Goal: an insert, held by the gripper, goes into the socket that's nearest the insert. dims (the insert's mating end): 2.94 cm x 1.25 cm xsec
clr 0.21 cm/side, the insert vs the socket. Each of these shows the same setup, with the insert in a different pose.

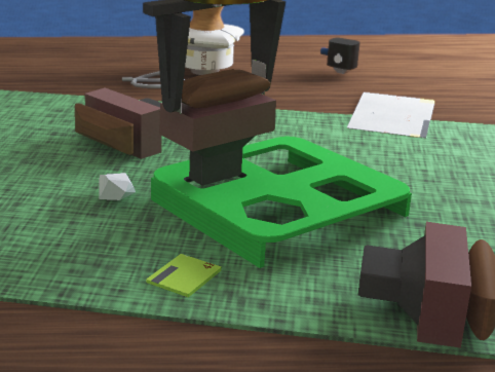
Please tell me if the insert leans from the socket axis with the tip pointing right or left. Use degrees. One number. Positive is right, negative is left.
0

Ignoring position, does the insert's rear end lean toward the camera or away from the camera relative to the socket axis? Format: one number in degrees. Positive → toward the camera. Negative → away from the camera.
0

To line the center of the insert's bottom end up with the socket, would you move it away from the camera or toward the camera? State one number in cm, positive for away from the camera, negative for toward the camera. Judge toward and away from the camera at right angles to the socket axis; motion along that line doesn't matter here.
0.00

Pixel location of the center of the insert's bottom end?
(215, 176)

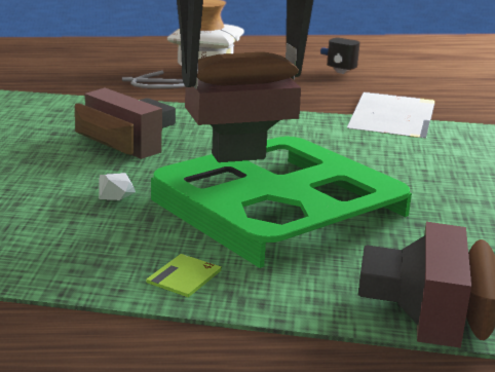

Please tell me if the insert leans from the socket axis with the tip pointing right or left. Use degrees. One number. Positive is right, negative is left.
0

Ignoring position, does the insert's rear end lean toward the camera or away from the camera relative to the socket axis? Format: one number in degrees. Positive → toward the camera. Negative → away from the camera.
0

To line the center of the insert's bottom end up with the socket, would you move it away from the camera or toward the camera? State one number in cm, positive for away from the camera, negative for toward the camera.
-1.00

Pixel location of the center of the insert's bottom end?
(238, 157)

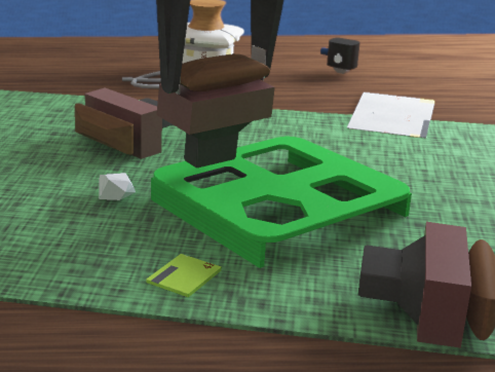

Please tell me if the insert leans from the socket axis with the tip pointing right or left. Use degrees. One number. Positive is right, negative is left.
-3

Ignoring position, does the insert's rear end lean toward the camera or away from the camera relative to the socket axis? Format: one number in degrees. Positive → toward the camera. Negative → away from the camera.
2

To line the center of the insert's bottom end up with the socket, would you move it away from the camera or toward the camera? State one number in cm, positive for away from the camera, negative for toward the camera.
-0.58

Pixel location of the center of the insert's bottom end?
(209, 159)

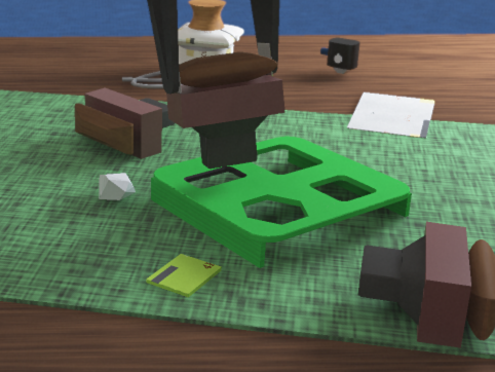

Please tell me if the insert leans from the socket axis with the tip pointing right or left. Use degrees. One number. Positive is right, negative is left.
7

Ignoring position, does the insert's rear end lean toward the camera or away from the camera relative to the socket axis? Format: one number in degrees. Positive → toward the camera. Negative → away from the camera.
-8

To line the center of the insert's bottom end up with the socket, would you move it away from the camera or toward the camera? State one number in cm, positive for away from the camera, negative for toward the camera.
0.36

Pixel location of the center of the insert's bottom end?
(229, 162)

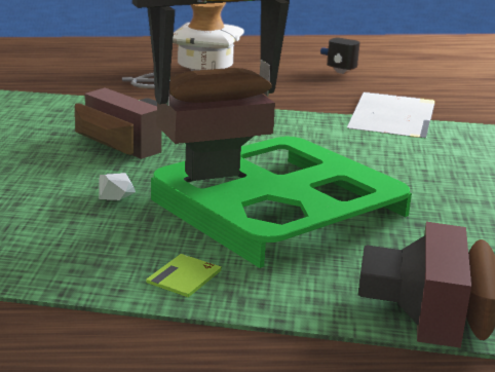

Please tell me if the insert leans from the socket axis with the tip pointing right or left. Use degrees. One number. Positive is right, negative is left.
0

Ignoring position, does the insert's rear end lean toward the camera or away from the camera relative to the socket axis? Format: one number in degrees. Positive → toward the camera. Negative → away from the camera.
-1

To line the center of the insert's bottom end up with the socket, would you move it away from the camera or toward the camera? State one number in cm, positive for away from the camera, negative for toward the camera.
0.14

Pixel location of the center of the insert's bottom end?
(212, 174)

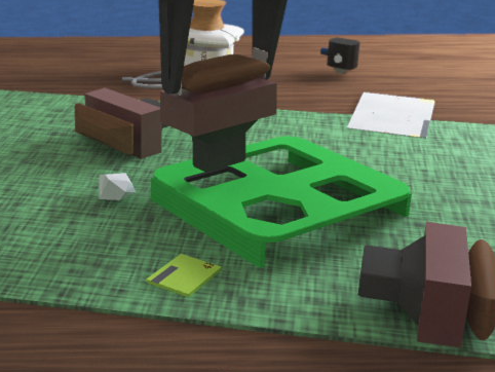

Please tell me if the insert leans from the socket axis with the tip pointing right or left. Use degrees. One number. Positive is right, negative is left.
3

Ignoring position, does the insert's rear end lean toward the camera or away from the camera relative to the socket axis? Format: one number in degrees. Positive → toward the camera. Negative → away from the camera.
-2

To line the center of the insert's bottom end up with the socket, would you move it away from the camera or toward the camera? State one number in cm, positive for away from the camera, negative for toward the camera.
0.07

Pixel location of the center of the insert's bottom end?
(219, 163)

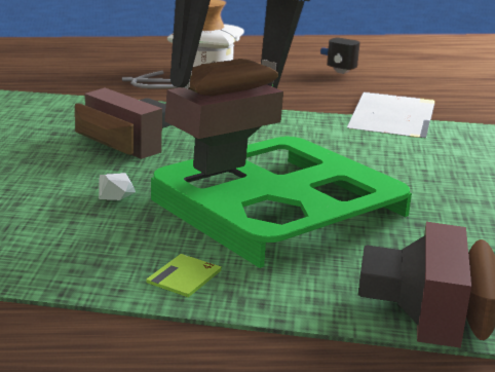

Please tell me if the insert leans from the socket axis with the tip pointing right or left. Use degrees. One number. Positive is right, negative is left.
-2

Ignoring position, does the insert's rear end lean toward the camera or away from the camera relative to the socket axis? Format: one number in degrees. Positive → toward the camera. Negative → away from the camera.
-1

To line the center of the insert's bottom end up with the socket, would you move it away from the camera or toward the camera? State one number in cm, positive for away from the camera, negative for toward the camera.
0.16

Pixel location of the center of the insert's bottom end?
(219, 167)

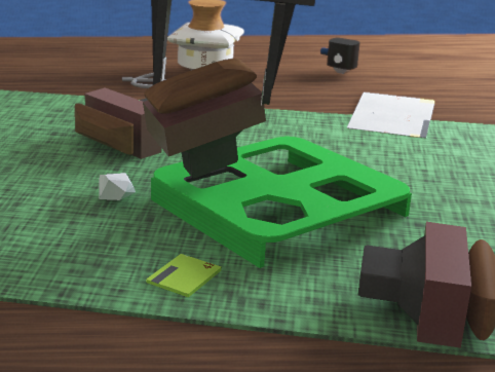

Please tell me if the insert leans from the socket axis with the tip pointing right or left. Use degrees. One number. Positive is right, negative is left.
8

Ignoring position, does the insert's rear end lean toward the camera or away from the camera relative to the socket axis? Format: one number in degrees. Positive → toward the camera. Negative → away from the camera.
14

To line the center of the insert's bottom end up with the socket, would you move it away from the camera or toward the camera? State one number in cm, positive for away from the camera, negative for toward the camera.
0.25

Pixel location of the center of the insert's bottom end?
(211, 165)
